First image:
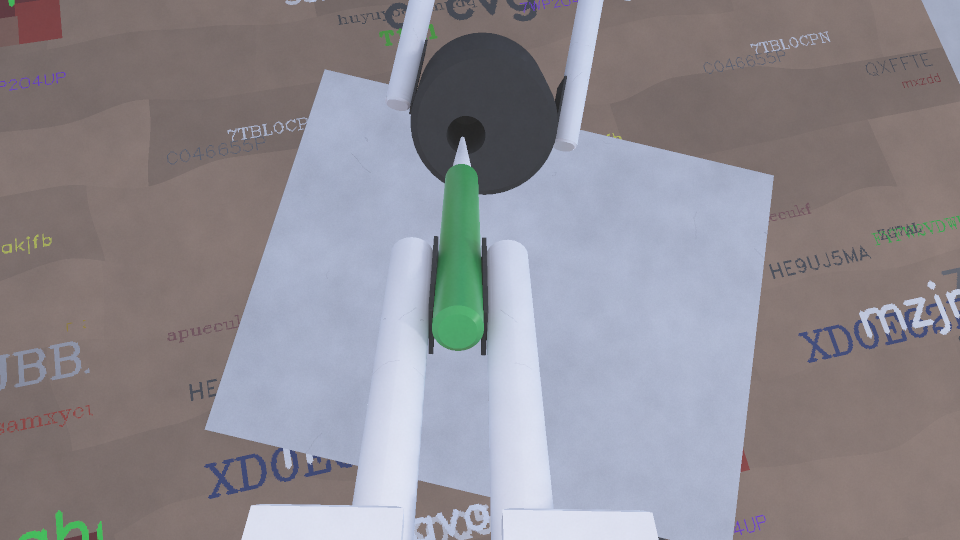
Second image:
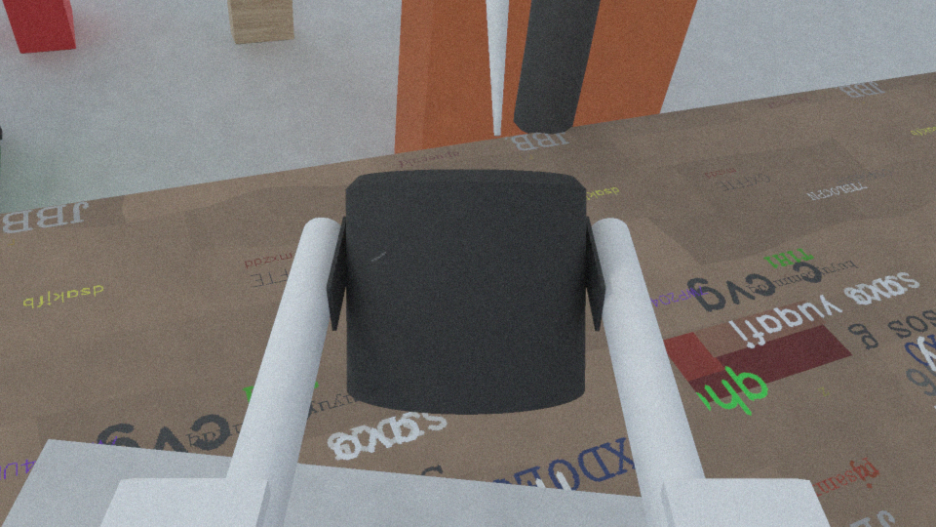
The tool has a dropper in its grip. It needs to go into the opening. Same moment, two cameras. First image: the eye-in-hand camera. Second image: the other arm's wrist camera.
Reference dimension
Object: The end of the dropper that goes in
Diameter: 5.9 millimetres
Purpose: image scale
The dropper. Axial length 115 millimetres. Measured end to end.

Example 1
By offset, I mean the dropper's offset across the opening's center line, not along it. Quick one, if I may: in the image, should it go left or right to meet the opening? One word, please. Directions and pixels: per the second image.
left
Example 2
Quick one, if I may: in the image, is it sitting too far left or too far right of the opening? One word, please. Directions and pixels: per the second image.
right
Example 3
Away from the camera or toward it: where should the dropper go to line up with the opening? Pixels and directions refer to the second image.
Away from it
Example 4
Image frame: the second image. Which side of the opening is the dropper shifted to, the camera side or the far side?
The camera side, 1 mm.
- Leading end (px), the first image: (462, 138)
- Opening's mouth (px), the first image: (466, 135)
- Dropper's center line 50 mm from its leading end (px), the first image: (461, 194)
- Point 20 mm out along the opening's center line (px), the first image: (465, 153)
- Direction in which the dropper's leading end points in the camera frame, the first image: [-0.01, -0.42, 0.91]
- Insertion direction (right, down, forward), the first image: [-0.01, -0.41, 0.91]
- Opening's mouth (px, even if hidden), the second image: (490, 180)
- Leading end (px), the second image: (497, 135)
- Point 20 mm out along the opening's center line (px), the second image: (490, 76)
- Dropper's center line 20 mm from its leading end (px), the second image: (497, 30)
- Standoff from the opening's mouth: 9 mm
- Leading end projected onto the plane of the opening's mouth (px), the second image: (497, 180)
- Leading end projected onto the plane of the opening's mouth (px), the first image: (462, 131)
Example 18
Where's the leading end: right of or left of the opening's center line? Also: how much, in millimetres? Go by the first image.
Left, 1 mm
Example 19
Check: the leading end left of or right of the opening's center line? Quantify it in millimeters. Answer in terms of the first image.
Left, 1 mm
